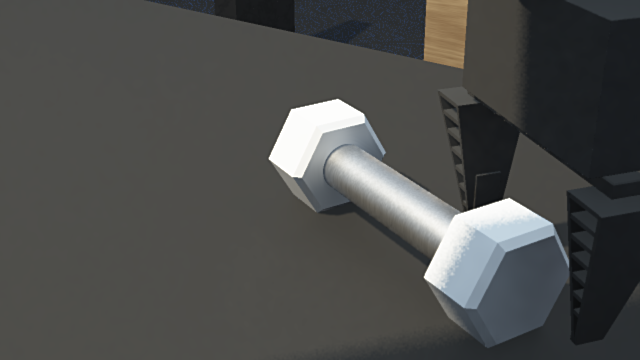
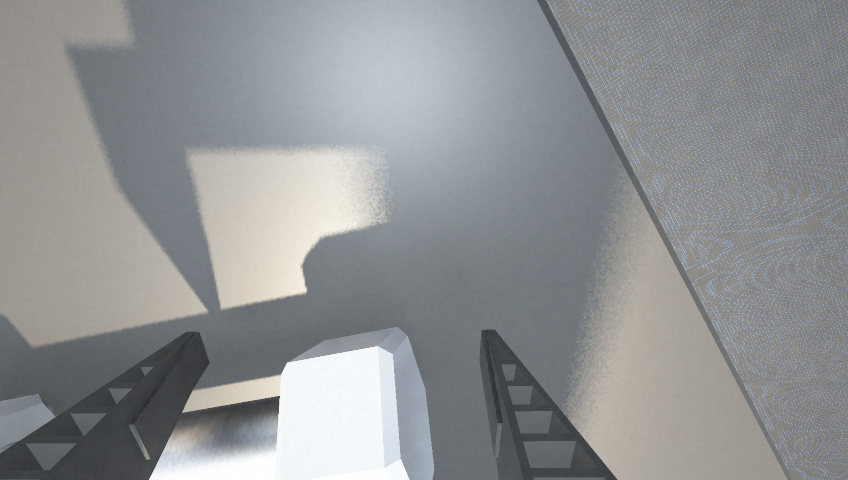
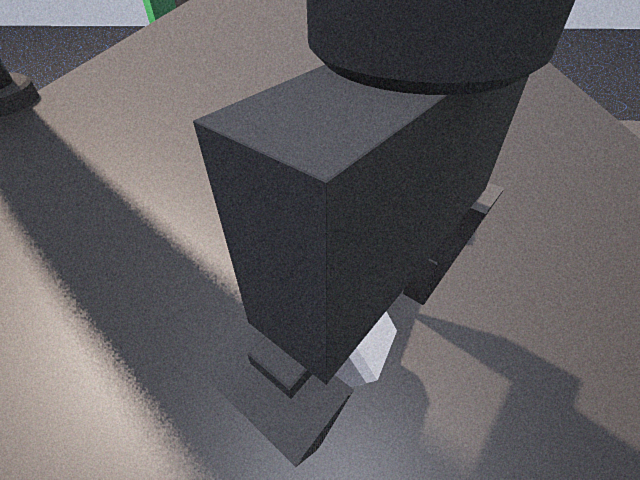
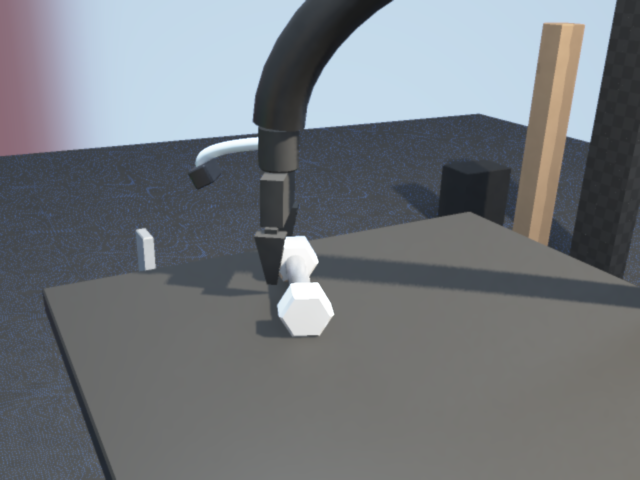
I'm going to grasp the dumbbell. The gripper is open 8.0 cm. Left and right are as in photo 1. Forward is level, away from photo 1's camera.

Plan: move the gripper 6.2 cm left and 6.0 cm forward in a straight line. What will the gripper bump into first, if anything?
The dumbbell
